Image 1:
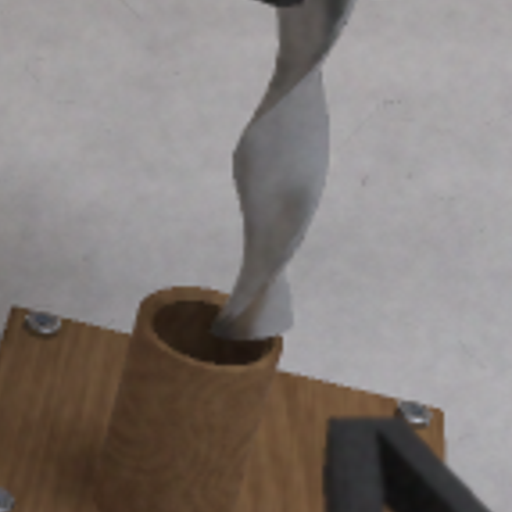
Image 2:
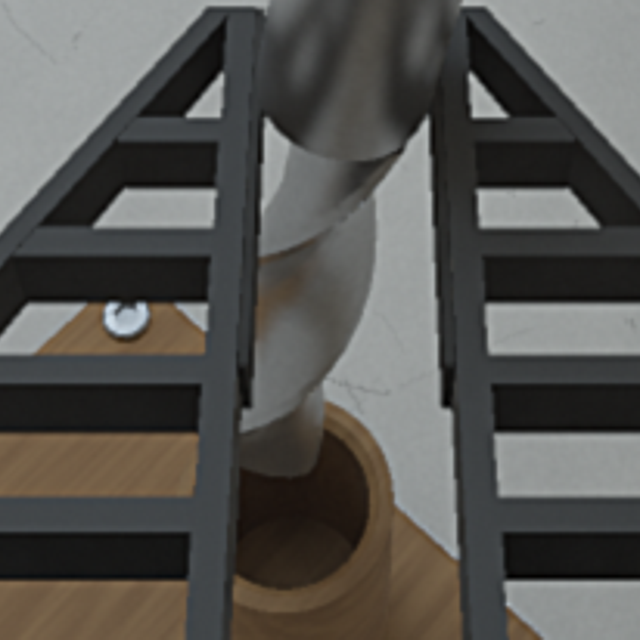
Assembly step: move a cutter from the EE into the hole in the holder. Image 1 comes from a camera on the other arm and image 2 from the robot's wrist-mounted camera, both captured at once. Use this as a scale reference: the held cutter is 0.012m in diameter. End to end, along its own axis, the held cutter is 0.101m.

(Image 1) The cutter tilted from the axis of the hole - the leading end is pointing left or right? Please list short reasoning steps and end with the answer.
Leading end at (251, 326)
30 mm back along its center line: (285, 136)
If it were straight, that would be at (309, 128)
The difference has a component of 21.2 px left
At about 8.06 px/mm, that's 21.2 / 8.06 = 2.6 mm
Its tail end leans asin(2.6 / 30) = 5° that way, so its leading end points right
So: Right

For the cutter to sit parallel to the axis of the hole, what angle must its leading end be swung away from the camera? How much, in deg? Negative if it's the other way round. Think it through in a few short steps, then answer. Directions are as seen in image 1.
If it were straight, the cutter would be seen about 59° from end-on
It's seen about 52° from end-on
Its tail end leans 59 - 52 = 7° toward the camera, so its leading end points away from the camera
So: -7
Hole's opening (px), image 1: (210, 327)
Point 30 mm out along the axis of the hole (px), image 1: (265, 131)
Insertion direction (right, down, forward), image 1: [-0.21, 0.86, 0.46]
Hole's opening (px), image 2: (285, 497)
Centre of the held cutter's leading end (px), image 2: (254, 441)
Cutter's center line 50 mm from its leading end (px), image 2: (329, 141)
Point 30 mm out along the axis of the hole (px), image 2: (275, 348)
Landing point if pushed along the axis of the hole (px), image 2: (255, 452)
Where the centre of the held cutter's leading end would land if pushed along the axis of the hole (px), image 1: (247, 341)

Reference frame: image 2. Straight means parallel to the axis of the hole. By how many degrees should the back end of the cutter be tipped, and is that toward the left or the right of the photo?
8°, toward the left.

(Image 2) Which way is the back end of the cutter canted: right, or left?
It's canted right.
